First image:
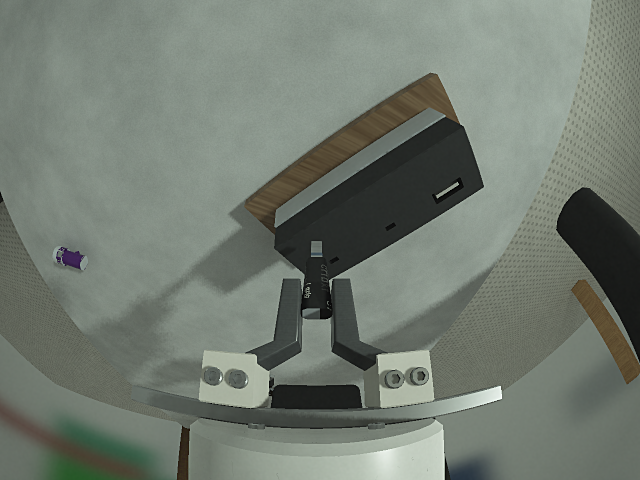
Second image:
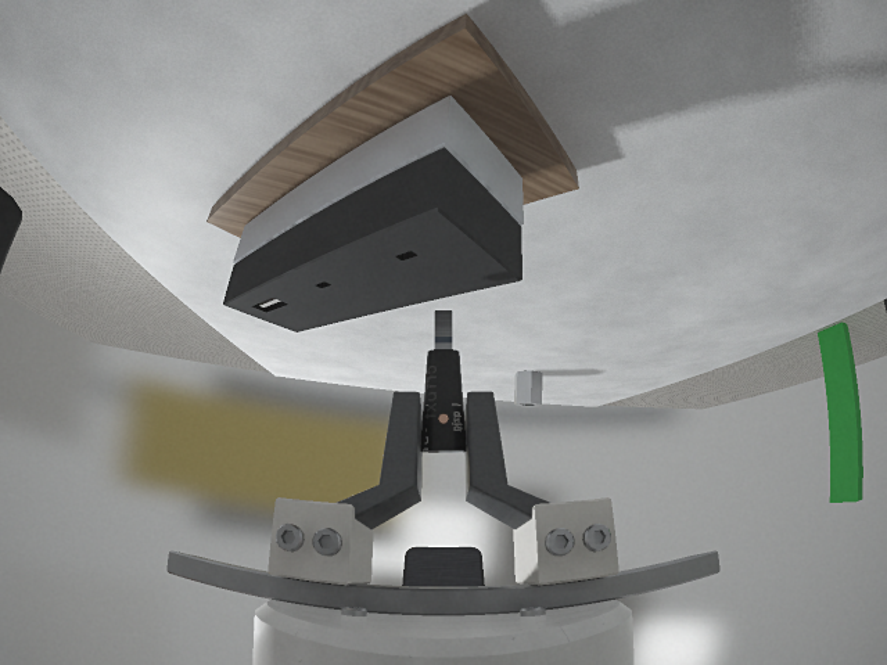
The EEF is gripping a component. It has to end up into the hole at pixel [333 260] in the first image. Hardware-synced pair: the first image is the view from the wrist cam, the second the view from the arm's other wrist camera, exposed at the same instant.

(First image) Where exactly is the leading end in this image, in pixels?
[316, 242]

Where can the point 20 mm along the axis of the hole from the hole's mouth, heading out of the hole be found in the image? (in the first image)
[339, 289]

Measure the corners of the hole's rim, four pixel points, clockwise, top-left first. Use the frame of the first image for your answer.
[328, 261], [336, 256], [339, 259], [331, 264]

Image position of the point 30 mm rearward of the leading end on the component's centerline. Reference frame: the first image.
[316, 295]

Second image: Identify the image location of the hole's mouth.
[406, 255]

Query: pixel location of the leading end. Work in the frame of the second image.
[443, 312]

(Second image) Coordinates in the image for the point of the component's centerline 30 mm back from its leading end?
[443, 420]

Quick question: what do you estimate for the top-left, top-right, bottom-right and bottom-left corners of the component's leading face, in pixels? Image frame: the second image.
[434, 310], [452, 310], [452, 313], [434, 313]

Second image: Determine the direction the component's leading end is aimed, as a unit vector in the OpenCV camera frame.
[0.00, -0.94, 0.35]

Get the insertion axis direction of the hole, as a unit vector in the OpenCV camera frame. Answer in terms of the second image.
[0.07, -0.95, 0.31]

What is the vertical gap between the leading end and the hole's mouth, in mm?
7 mm

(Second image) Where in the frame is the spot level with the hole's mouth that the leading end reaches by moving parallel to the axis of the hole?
[445, 289]

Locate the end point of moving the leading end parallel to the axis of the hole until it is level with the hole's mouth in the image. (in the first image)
[315, 233]

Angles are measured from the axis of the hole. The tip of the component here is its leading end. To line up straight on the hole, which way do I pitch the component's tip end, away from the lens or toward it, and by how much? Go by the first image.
Away from the lens, 2°

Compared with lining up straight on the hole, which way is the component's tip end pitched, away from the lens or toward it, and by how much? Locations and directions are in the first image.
Toward the lens, 2°

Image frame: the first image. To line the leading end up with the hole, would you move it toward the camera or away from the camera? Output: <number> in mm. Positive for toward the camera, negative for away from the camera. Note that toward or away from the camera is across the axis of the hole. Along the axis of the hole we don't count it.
-19

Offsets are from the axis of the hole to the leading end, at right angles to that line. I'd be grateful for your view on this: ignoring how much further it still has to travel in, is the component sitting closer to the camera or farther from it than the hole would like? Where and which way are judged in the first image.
closer

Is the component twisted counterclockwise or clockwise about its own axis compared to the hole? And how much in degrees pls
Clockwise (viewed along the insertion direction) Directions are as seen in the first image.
Hard to tell from this view: probably between 61° clockwise and 30° clockwise. I'd look again from closer, or from another side.

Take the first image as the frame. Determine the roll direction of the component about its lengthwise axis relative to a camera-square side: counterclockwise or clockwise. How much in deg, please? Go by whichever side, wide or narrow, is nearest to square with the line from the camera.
Can't tell exactly from this view: somewhere between 29° clockwise and 5° counterclockwise. I'd look again from closer, or from another side.

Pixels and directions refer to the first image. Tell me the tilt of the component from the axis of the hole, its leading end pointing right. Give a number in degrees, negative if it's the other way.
+5

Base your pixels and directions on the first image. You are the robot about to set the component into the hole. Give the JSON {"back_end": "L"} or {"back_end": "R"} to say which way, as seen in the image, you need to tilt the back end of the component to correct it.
{"back_end": "R"}

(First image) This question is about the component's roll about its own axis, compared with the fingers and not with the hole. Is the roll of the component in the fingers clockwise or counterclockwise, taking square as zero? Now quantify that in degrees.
Unclear from this view: somewhere between 19° clockwise and 11° counterclockwise. I'd look again from closer, or from another side.

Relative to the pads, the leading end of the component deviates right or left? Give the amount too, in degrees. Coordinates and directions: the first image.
0°

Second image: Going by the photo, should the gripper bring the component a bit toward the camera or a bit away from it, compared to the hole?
A bit toward the camera, 17 mm.

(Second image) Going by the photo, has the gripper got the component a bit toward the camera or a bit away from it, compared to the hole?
A bit away from the camera, 17 mm.
